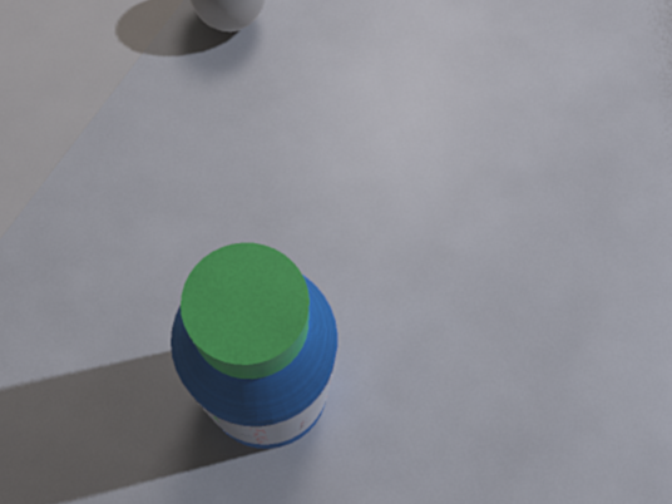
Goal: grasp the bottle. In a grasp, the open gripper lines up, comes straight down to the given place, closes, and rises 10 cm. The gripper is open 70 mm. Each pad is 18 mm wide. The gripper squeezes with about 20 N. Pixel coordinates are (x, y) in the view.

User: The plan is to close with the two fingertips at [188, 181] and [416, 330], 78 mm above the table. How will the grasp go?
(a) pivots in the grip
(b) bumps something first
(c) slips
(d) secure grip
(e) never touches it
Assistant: c
